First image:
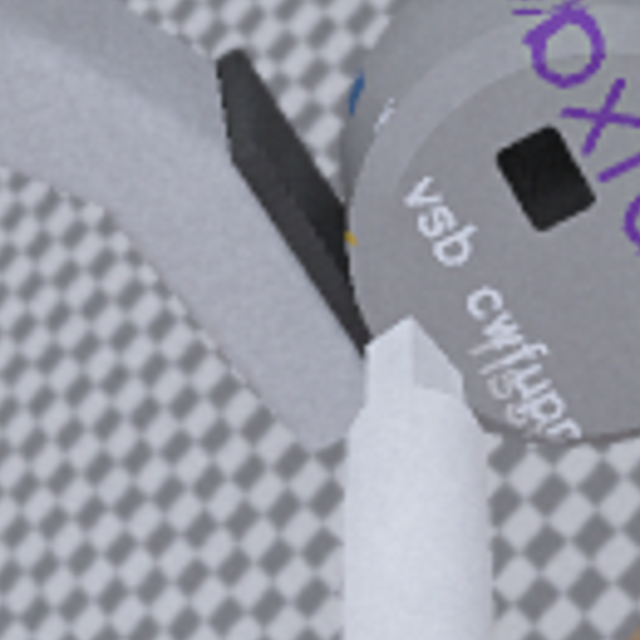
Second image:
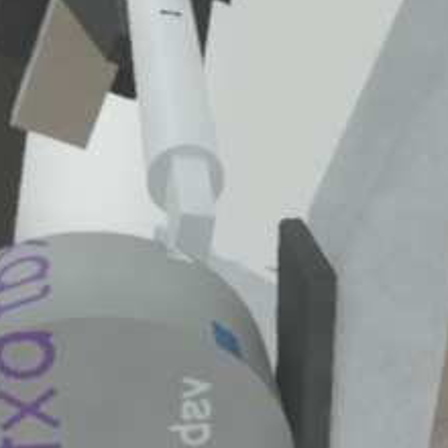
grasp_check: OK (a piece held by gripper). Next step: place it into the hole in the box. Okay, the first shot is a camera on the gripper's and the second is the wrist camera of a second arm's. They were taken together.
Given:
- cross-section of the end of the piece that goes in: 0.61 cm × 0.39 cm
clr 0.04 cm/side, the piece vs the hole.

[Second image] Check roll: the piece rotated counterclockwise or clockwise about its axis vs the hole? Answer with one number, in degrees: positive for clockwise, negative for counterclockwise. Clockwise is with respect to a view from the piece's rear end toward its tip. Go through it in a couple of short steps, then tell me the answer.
Across its tip, its midline runs from (175, 237) to (212, 241)
Matched to the hole, that would run from (175, 240) to (212, 239)
So it's rolled about 9° counterclockwise
Answer: -9
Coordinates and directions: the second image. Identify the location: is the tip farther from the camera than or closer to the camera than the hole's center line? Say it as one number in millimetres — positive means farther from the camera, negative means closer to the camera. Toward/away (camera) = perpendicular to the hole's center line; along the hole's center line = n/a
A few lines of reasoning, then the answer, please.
The second image: tip at (194, 239), hole at (89, 321)
The first image: tip at (415, 361), hole at (545, 179)
Let g be the gap along the axis, d the offset away from the second image's camera, and s the offset to the right in the second image
s ≈ 11.5 mm
In the second image it looks 7.6 mm out along the axis: 0.53 g - 0.84 d + 0.08 s = 7.6
In the first image it looks 9.7 mm out along the axis: 0.44 g + 0.89 d + 0.13 s = 9.7
Solving: g = 15.3 mm, d = 1.7 mm
Answer: 1.7
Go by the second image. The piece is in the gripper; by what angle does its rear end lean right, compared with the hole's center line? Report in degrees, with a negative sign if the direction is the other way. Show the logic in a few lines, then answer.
Tip at (194, 239)
50 mm back along its center line: (164, 41)
If it were straight, that would be at (152, 63)
The difference has a component of 14.7 px right
At about 7.3 px/mm, that's 14.7 / 7.3 = 2.0 mm
Its rear end leans asin(2.0 / 50) = 2° that way, so its tip points left
Answer: 2
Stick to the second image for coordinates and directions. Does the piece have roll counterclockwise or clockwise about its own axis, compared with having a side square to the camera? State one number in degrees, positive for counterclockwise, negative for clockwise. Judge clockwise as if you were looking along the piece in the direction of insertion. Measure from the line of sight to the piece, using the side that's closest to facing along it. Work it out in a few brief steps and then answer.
Across its tip, its midline runs from (175, 237) to (212, 241)
Square to the camera, that would run from (175, 242) to (212, 236)
So it's rolled about 17° counterclockwise
Answer: 17
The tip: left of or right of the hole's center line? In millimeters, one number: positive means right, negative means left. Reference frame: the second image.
11.5
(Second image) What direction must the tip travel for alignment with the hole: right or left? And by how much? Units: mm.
Left, 11.5 mm
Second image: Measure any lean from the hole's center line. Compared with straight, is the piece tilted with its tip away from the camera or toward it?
It's tilted with its tip away from the camera.
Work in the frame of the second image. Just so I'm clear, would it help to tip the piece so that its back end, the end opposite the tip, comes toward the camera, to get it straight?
No
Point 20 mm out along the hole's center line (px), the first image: (575, 315)
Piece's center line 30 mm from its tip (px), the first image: (418, 595)
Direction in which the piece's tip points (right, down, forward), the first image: [0.00, -0.59, 0.81]
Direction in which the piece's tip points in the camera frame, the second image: [0.07, 0.71, -0.70]
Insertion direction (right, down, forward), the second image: [0.11, 0.66, -0.74]
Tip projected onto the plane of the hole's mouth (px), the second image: (212, 316)
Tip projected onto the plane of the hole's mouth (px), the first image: (401, 257)
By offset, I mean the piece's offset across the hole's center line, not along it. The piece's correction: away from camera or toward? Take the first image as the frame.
Toward the camera.
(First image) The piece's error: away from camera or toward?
Away from the camera.
